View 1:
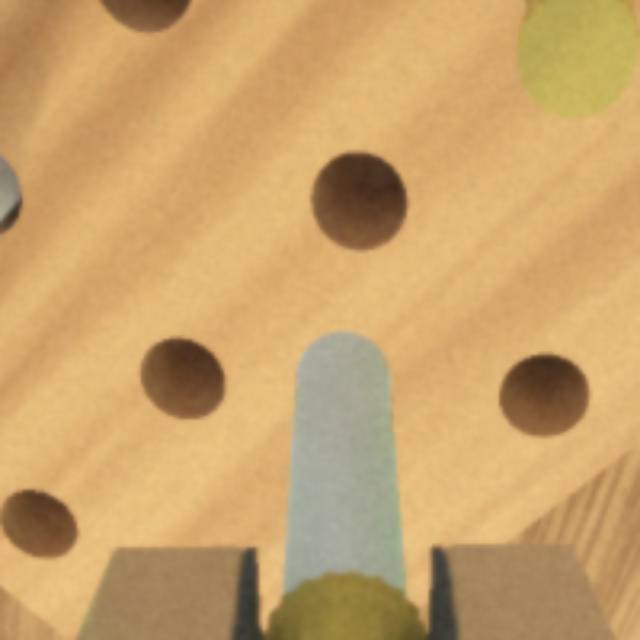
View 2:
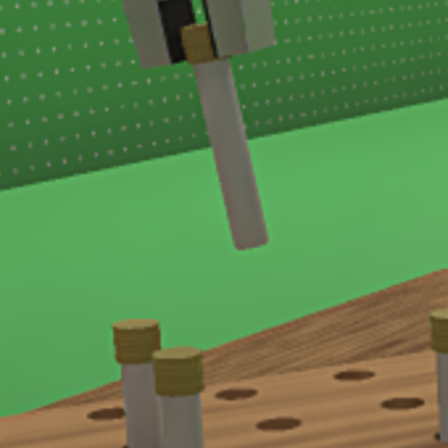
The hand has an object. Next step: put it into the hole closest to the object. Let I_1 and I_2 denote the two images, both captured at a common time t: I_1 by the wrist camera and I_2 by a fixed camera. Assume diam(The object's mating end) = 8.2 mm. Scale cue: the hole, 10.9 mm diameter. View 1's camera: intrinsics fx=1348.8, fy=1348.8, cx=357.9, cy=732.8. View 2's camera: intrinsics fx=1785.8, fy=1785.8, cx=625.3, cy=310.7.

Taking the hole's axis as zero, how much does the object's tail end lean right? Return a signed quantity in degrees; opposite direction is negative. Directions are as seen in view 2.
-9
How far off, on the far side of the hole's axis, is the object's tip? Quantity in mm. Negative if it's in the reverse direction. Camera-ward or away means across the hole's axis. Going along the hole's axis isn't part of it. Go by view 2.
2
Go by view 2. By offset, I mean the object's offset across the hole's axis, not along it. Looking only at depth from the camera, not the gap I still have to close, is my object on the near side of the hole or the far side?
It's on the far side.
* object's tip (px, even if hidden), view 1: (342, 372)
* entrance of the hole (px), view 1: (359, 202)
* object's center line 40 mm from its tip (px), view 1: (344, 613)
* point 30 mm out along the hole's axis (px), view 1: (319, 308)
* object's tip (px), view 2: (252, 245)
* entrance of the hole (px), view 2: (279, 424)
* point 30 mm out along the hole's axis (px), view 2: (270, 300)
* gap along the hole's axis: 43 mm
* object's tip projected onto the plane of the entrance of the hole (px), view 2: (264, 422)
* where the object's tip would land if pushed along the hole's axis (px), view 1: (395, 207)
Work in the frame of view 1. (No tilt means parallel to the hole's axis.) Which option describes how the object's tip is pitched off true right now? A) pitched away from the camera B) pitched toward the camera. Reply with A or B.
A
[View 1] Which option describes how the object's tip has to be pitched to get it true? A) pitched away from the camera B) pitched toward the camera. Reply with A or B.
B
